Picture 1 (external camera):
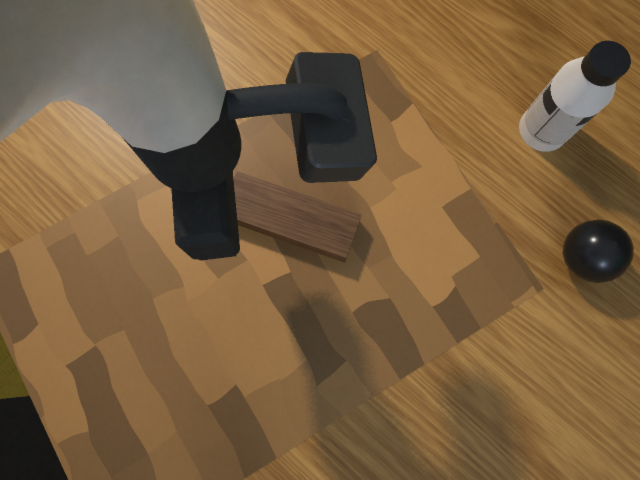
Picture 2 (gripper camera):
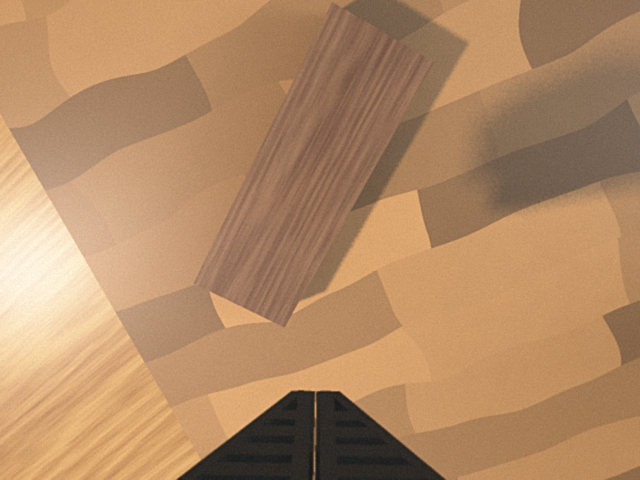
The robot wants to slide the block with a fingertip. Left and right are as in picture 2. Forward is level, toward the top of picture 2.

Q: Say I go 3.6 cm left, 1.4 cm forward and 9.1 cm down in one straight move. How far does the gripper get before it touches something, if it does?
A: About 7.8 cm
